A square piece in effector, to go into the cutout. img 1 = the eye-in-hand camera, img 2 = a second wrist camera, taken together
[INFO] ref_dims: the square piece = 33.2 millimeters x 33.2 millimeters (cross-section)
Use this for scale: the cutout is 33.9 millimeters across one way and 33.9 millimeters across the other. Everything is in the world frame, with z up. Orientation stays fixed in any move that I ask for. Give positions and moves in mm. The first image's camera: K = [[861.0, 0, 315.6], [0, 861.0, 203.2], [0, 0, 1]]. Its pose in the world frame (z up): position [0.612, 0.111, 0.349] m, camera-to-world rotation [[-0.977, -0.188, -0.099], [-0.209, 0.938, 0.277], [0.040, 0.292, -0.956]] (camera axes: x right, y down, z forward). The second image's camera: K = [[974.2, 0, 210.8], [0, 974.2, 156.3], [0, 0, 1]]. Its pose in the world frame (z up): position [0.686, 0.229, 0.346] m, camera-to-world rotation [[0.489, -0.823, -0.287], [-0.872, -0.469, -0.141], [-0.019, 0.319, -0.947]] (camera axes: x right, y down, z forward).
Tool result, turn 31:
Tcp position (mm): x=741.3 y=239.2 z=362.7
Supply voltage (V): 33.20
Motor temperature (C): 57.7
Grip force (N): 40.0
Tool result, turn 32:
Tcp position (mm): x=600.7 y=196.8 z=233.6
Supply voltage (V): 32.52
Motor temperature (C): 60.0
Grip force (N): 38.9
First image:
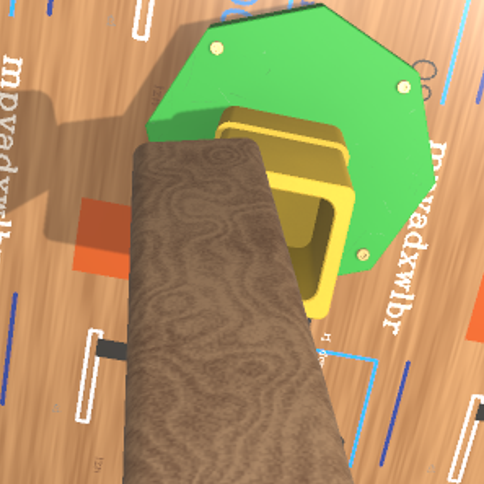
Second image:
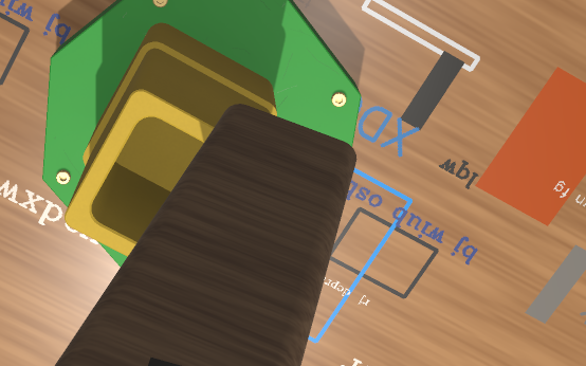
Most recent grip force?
38.9 N
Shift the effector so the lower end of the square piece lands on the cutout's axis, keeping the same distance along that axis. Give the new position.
x=577.8 y=214.1 z=233.6
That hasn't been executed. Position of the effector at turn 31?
x=741.3 y=239.2 z=362.7
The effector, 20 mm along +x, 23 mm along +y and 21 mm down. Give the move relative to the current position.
x=20.0 y=23.0 z=-21.0
